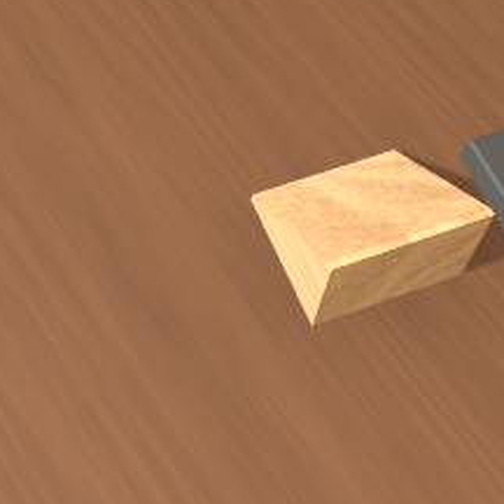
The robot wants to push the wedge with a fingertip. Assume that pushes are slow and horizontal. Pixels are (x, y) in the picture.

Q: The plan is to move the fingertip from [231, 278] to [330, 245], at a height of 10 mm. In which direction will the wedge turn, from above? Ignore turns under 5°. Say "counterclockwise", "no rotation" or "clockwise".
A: no rotation
